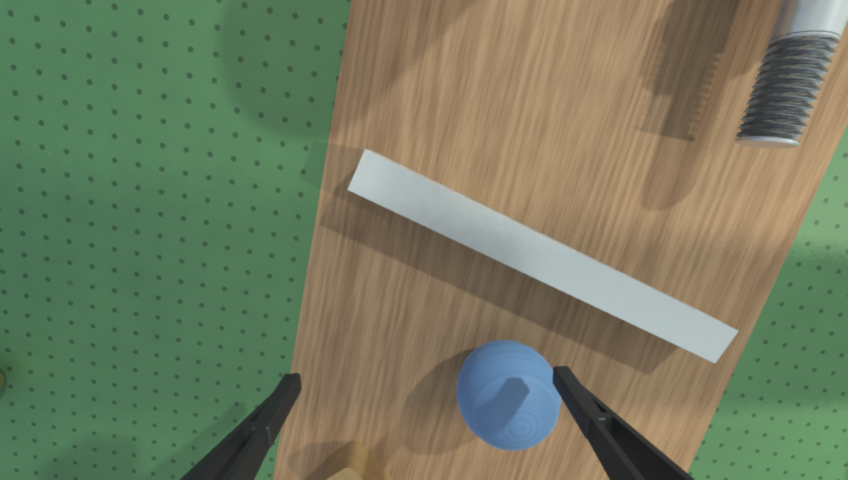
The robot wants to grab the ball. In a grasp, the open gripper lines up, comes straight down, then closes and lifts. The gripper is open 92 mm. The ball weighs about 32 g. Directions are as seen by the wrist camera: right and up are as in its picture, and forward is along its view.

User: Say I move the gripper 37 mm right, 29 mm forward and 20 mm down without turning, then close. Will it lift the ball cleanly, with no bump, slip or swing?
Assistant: Yes.

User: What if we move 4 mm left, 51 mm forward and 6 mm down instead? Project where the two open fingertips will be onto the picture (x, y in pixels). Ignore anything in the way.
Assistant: [328, 354] and [508, 349]

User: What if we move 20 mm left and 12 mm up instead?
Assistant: [246, 347] and [497, 340]

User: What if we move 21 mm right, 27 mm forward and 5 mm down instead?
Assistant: [368, 368] and [576, 362]

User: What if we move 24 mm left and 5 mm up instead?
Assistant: [234, 367] and [485, 361]
